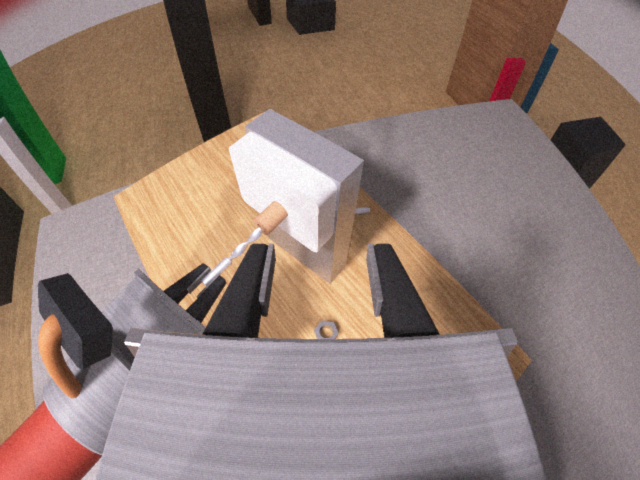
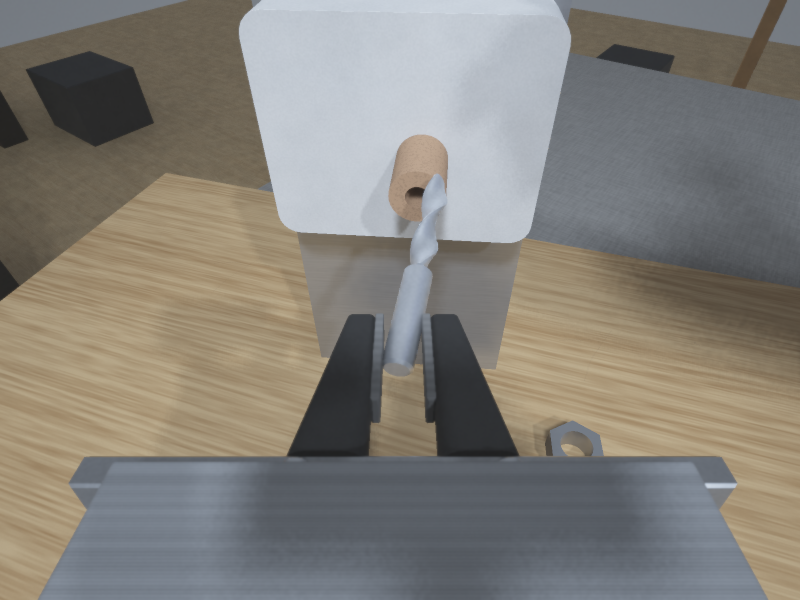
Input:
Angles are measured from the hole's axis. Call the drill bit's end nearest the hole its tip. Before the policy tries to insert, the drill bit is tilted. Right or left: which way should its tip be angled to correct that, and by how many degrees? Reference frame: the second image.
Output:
Left, 5 degrees

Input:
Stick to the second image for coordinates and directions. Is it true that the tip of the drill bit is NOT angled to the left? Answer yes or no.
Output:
yes

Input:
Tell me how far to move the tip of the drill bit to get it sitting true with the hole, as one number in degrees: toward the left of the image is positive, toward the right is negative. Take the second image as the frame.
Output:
5°

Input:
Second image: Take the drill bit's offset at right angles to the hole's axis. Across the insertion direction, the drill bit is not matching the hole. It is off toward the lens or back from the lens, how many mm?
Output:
Toward the lens, 9.3 mm.

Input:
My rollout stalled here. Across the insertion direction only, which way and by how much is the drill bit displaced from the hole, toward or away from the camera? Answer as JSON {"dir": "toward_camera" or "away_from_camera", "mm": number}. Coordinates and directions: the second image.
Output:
{"dir": "toward_camera", "mm": 9.3}

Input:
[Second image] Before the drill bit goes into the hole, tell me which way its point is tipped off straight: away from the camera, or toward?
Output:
Toward

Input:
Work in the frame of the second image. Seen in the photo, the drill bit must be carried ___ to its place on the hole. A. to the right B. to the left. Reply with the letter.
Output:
B

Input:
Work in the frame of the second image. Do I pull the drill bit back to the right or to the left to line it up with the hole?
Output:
left
